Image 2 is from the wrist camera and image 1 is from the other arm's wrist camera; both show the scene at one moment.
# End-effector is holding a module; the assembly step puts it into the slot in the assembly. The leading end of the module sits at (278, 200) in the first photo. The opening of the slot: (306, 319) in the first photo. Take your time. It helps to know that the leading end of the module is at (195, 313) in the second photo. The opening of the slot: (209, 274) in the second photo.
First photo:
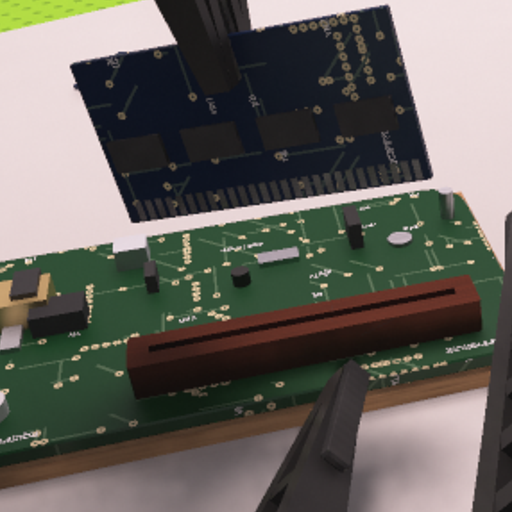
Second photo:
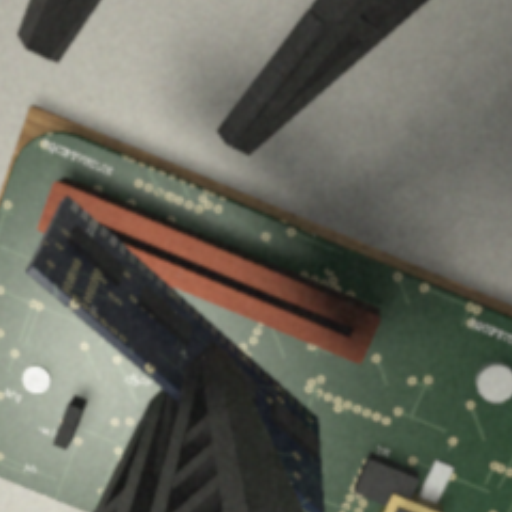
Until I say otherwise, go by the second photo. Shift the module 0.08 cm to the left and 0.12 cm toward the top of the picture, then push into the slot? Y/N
No. Tilt the module's tail end 4 degrees to the left and 10 degrees toward the top of the picture, pivoting on its leading end. Twist it 23 degrees anticlockwise, as seen from its tail end. Then make that move, and guide it straight in.
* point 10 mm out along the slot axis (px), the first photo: (298, 273)
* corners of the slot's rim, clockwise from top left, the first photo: (150, 345), (452, 288), (454, 293), (150, 352)
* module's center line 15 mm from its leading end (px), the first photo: (252, 120)
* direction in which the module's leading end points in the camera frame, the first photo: [0.21, 0.88, 0.43]
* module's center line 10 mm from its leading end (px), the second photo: (191, 339)
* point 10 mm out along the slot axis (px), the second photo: (202, 286)
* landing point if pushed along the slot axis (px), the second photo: (213, 280)
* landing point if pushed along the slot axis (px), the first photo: (299, 317)
